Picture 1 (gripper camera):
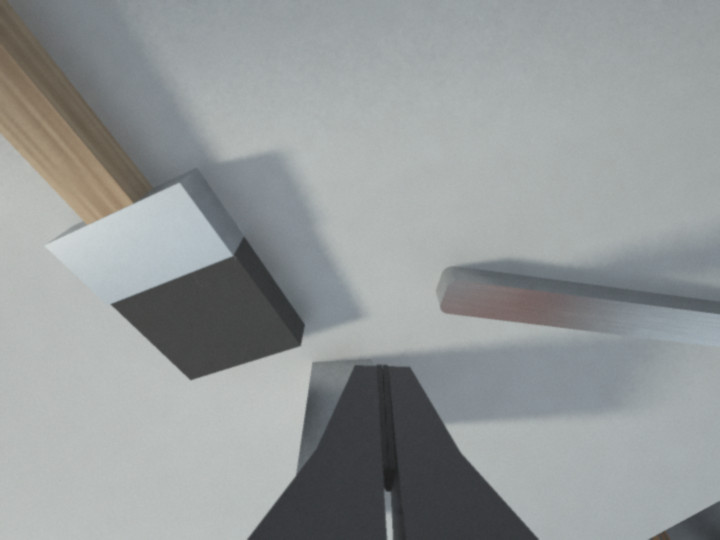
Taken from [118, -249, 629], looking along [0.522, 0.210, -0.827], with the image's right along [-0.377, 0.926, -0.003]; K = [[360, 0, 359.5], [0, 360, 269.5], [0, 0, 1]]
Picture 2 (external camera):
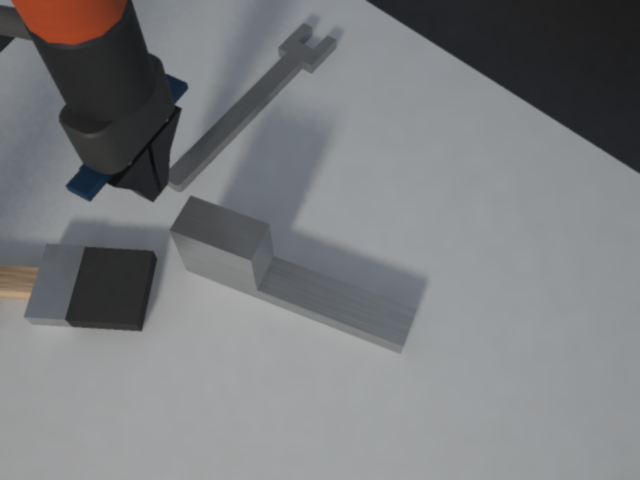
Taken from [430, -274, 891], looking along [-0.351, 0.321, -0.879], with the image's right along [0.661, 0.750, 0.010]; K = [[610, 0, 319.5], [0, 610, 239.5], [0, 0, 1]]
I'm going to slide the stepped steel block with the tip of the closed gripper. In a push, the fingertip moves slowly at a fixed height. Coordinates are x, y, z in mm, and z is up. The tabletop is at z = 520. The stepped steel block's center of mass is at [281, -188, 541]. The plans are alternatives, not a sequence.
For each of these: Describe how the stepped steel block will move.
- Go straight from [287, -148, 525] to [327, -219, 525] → It slides, and turns clockwise by about 55° (seen from above).
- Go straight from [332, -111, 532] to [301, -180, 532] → It slides, and turns clockwise by about 25° (seen from above).
